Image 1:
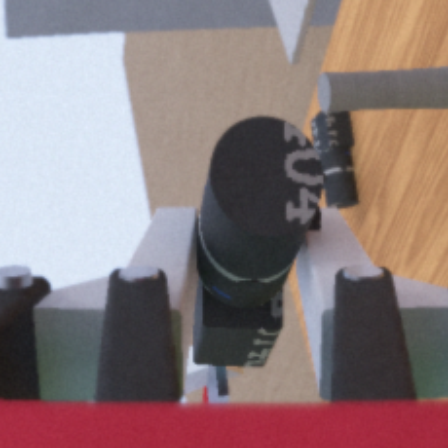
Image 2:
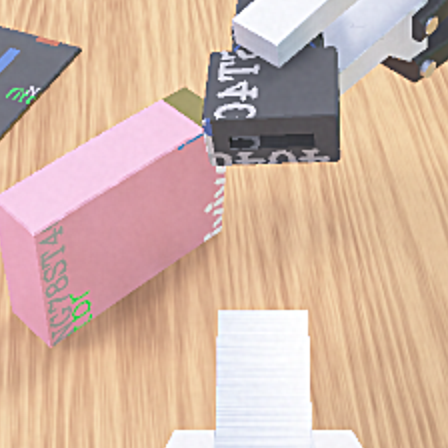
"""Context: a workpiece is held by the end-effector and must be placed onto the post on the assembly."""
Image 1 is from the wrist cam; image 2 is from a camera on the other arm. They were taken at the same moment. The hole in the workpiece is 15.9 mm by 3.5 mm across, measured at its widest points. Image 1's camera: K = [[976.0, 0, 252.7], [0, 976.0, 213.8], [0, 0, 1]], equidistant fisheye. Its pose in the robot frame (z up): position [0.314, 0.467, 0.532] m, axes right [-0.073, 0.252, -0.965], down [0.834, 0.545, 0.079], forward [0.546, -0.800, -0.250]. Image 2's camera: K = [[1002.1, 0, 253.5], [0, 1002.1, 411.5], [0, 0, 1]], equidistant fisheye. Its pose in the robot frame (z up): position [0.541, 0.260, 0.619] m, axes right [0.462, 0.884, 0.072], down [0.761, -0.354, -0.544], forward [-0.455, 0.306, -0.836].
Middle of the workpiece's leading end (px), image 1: [229, 299]
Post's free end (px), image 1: [220, 363]
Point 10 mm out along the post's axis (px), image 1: [222, 346]
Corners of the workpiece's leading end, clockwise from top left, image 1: [195, 233], [264, 236], [265, 368], [192, 365]
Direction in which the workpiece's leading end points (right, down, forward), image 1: [-0.13, 0.44, 0.89]
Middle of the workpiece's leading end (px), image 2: [271, 141]
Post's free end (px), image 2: [262, 314]
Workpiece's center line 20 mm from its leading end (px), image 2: [275, 72]
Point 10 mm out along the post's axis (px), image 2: [262, 265]
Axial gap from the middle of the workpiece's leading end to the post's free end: 38 mm
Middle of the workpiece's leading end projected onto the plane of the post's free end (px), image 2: [274, 314]
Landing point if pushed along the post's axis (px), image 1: [220, 371]
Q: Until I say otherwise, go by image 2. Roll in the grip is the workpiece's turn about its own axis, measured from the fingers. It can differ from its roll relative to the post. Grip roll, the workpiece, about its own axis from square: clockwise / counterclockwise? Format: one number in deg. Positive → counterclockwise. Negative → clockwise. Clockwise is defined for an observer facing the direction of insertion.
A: 0
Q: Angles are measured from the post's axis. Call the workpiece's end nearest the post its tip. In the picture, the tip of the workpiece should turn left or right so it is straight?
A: right
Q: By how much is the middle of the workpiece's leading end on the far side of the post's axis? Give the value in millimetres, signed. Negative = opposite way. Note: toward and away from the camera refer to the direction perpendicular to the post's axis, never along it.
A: 0
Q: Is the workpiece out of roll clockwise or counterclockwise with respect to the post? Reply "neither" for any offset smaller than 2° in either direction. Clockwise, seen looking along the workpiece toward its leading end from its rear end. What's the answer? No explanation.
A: Clockwise
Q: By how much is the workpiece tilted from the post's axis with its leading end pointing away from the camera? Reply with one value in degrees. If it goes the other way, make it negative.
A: -3
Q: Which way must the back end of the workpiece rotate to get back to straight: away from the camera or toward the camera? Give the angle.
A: Toward the camera, 3°
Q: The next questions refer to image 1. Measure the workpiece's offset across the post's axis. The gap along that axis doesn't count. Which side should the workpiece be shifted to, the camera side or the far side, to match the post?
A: The far side, 2 mm.
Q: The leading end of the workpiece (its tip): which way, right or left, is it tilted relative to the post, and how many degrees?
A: Left, 4°
